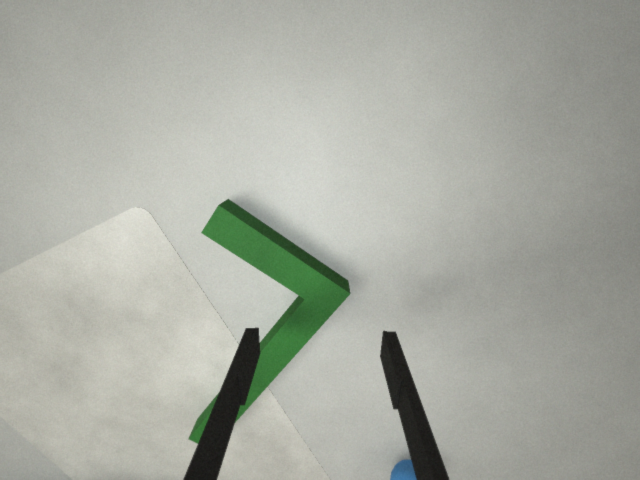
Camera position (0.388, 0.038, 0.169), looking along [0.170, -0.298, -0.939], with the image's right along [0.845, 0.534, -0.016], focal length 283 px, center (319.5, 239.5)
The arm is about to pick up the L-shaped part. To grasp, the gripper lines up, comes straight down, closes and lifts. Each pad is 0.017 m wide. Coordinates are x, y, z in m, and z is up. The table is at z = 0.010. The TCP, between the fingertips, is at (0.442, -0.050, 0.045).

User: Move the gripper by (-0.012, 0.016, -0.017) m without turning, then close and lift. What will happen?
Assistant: A finger catches its edge, and pushes it aside.

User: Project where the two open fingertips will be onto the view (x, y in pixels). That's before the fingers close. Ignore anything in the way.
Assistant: (260, 291) and (375, 293)

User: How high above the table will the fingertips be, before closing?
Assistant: 0.018 m

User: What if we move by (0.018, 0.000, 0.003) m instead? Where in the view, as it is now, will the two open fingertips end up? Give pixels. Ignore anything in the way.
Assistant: (288, 359) and (410, 363)

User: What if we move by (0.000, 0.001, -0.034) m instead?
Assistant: (271, 303) and (372, 306)

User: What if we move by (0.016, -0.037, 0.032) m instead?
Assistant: (237, 453) and (373, 457)

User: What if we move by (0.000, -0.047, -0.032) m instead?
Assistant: (238, 355) and (332, 357)

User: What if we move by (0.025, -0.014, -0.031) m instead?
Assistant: (293, 339) and (390, 341)

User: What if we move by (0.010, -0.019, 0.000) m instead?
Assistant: (259, 371) and (375, 374)
